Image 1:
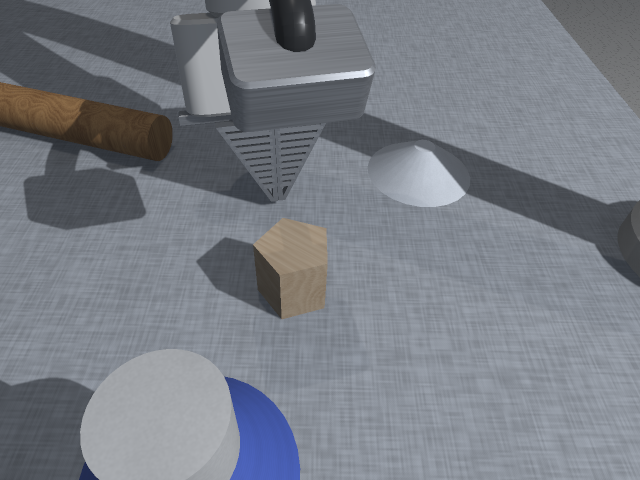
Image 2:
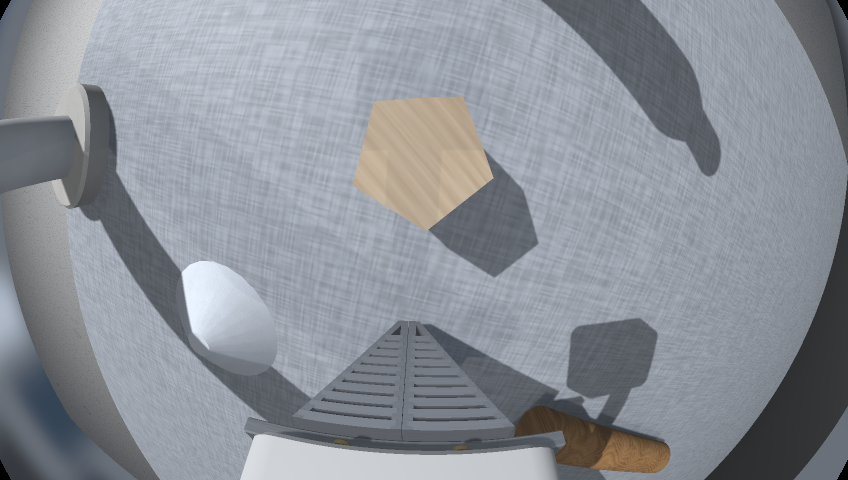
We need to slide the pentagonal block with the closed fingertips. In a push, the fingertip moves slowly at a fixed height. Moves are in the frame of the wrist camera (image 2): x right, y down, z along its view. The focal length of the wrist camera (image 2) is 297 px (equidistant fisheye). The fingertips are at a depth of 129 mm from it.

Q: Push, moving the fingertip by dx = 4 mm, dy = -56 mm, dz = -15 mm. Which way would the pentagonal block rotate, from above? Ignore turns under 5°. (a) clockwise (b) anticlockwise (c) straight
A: c

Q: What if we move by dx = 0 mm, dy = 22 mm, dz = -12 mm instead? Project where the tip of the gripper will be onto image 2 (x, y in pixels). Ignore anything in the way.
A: (408, 378)
